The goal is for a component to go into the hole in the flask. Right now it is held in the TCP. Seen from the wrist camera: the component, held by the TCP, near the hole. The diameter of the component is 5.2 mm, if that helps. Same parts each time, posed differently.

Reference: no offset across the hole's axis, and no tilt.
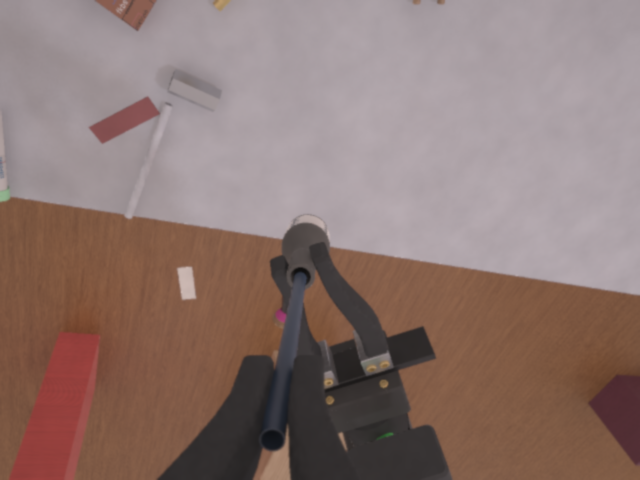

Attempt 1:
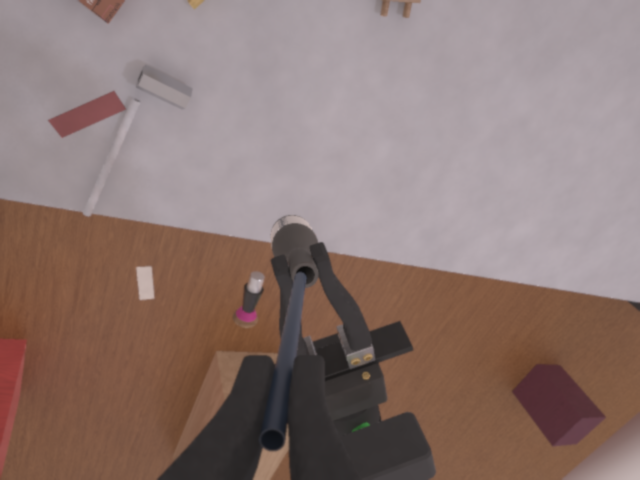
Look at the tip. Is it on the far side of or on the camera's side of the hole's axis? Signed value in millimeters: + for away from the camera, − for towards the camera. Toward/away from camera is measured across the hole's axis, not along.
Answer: -3.1

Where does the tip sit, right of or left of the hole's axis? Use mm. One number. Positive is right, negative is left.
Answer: -2.4

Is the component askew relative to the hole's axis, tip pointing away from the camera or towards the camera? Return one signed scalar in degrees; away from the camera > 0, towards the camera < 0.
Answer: 2.4
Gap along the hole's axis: 11.9 mm

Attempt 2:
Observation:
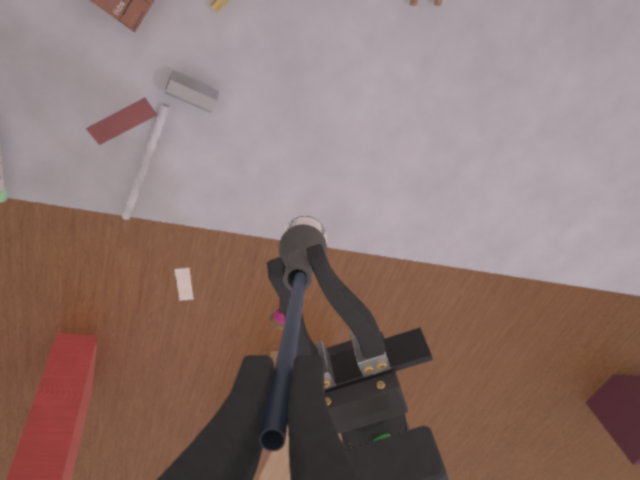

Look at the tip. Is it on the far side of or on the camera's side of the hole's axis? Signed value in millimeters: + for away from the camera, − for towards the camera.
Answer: -1.2

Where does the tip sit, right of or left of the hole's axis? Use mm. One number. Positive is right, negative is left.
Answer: 1.2

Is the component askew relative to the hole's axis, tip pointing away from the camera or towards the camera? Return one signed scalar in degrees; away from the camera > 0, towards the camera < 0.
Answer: -0.1
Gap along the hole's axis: 2.2 mm

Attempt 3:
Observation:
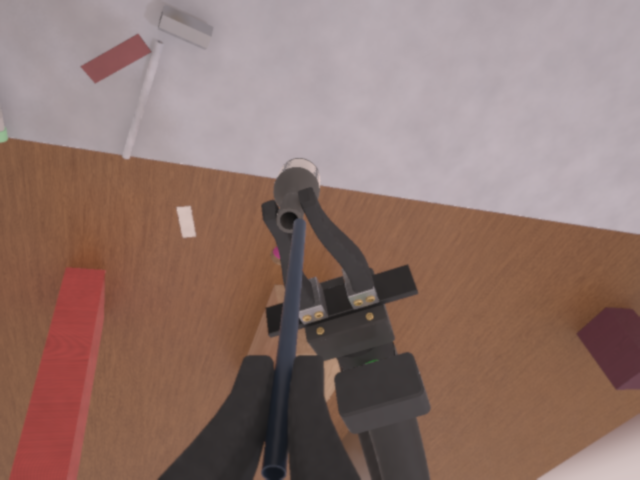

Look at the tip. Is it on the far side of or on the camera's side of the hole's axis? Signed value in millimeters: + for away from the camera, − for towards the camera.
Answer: -7.7

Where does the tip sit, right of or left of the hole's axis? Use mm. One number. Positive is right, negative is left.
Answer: 4.9

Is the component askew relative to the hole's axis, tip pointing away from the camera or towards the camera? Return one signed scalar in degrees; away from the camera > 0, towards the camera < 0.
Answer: -9.0
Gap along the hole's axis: 25.3 mm

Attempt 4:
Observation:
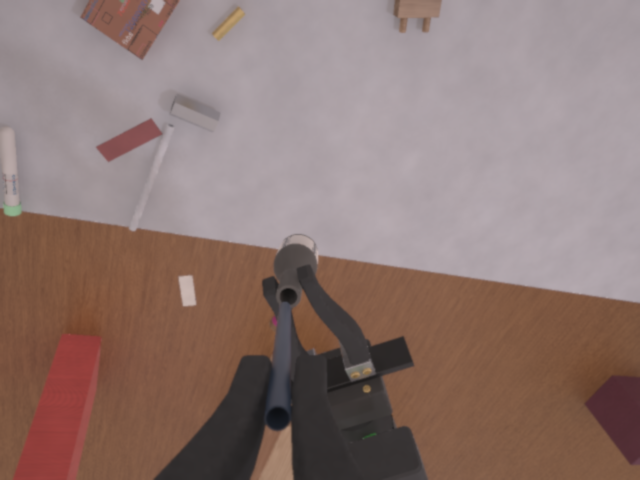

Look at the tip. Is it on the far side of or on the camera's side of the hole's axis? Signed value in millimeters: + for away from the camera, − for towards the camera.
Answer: -4.4

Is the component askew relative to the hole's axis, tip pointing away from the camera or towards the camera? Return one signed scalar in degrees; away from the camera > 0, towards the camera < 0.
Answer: 9.8
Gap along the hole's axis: 27.6 mm

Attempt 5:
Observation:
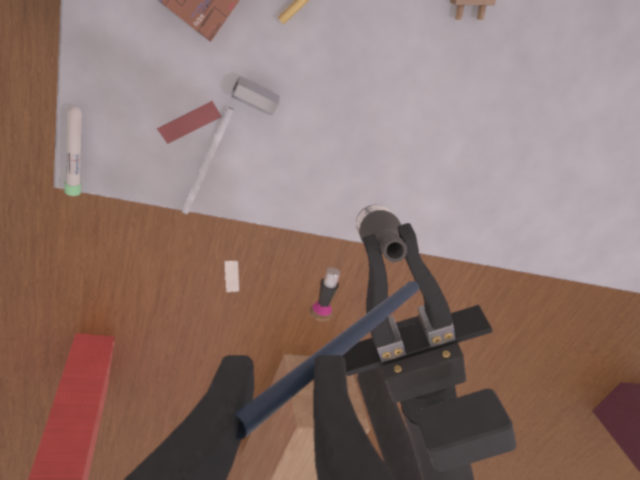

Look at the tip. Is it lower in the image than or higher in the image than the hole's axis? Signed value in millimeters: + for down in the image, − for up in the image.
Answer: 4.7

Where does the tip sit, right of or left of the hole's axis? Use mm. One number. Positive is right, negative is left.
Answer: -0.3

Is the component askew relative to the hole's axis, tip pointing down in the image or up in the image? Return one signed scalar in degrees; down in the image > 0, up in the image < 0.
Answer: -0.7

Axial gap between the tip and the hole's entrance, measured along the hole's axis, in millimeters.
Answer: Can't tell exactly from nearly end-on: roughly 39 to 64 mm. A look from the side would help.

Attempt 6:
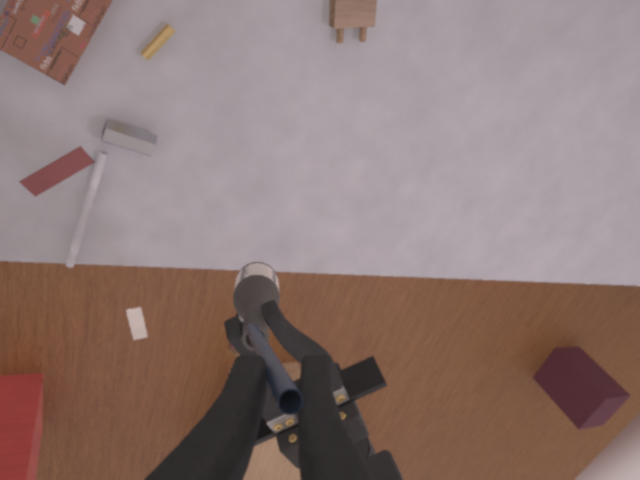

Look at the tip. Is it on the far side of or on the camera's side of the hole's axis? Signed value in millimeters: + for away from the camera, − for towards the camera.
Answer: -10.3

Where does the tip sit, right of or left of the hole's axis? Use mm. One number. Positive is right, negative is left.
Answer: -1.7

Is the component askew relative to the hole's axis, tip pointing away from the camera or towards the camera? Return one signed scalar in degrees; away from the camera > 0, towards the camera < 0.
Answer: 15.0
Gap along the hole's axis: 13.2 mm

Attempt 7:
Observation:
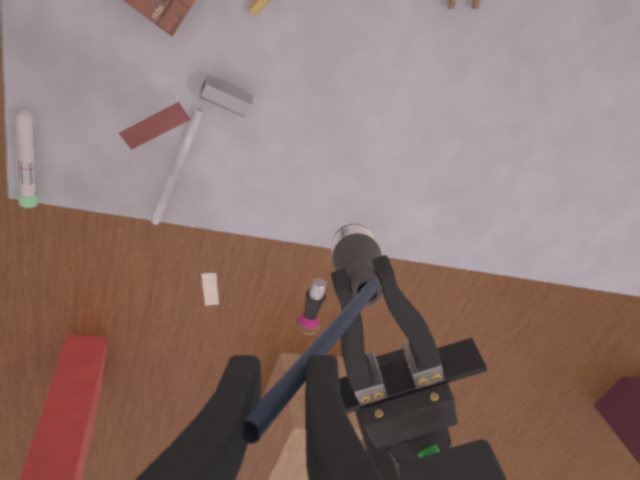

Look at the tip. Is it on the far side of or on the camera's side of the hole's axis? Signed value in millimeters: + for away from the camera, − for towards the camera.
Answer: -2.3

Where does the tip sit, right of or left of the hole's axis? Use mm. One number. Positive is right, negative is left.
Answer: 3.1

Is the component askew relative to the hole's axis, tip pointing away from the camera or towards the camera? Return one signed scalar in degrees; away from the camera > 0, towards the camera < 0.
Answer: 7.5
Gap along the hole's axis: 1.0 mm
